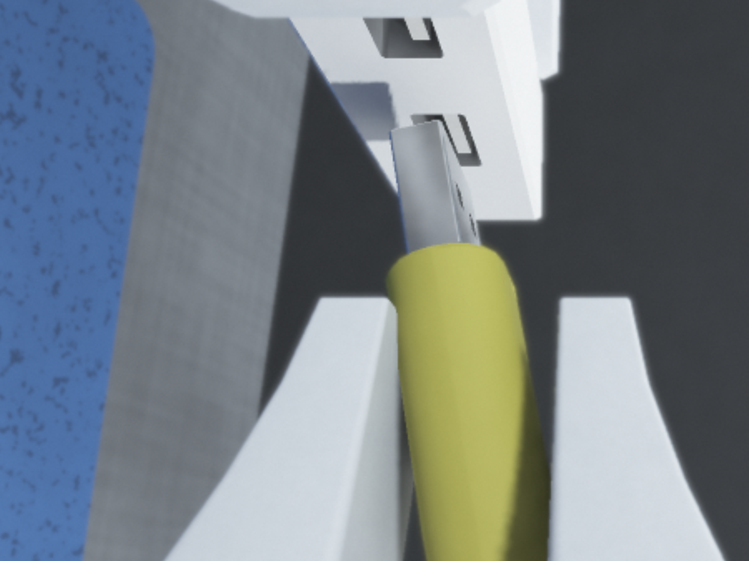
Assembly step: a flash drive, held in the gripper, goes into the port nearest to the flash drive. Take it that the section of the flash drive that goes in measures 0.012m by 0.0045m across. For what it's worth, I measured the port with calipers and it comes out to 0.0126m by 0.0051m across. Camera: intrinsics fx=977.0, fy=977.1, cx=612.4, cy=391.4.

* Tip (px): (431, 161)
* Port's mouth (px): (448, 142)
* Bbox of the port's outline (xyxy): [408, 114, 482, 166]
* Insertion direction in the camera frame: [0.00, -0.99, 0.15]
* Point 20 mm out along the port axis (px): (442, 344)
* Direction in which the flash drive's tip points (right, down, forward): [-0.20, -0.93, 0.31]
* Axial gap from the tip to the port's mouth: 5 mm
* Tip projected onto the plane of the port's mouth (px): (433, 109)
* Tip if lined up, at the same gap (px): (446, 190)
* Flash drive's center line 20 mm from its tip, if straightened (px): (425, 383)
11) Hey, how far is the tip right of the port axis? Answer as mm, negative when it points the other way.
-1
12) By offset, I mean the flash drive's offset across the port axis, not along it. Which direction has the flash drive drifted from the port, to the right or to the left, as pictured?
It has drifted to the left.
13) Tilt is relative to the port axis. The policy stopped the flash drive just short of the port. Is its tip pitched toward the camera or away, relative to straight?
Its tip is pitched away from the camera.
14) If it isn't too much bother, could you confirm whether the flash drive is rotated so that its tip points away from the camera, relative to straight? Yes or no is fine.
Yes
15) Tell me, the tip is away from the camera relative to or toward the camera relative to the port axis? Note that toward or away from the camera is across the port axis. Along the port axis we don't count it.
Toward
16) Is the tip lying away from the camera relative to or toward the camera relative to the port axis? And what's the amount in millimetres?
7 mm toward
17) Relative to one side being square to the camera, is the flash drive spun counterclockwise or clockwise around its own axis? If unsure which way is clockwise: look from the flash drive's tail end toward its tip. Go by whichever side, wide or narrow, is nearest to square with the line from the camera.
Counterclockwise
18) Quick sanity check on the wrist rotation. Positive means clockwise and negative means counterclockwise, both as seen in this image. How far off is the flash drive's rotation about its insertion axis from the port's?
-3.3°
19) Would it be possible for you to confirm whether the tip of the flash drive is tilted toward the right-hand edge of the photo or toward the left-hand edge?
It is tilted toward the left-hand edge.
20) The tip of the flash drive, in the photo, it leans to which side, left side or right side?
left
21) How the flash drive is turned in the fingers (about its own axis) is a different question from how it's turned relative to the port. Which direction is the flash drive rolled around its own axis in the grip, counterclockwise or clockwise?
Counterclockwise
